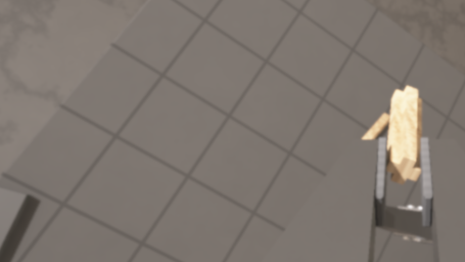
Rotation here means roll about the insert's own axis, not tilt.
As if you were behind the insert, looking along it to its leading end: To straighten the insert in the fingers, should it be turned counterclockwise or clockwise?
counterclockwise
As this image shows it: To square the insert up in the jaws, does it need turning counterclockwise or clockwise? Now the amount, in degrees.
counterclockwise, 22.4°
